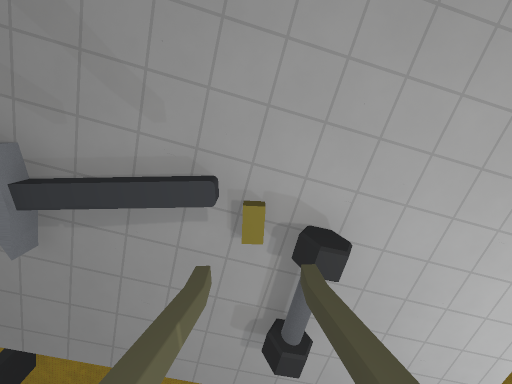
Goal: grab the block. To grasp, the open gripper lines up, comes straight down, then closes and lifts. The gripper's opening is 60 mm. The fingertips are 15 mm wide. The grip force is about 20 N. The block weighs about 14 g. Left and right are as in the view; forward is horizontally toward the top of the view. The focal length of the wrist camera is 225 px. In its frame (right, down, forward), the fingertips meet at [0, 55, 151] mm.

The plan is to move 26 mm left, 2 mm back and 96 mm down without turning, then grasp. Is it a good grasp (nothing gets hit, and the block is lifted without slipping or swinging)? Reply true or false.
false

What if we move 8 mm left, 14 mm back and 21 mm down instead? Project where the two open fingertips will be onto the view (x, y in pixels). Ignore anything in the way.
[206, 272] and [283, 271]

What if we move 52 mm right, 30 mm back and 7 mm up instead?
[288, 318] and [375, 317]

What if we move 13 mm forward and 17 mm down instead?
[214, 244] and [296, 243]

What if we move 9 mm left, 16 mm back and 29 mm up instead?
[186, 332] and [292, 331]

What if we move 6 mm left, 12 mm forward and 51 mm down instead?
[214, 225] and [283, 224]

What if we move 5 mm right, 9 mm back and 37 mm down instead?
[225, 255] and [297, 254]

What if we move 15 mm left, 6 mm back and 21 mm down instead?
[196, 264] and [274, 263]
